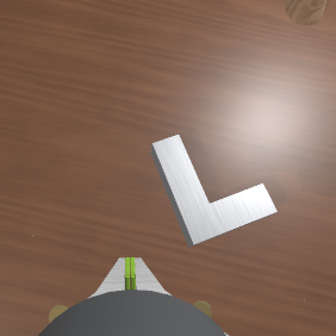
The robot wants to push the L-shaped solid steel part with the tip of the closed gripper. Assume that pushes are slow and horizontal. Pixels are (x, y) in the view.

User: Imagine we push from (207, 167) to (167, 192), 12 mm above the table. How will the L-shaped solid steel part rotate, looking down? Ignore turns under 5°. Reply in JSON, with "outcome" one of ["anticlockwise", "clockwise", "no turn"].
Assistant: {"outcome": "anticlockwise"}
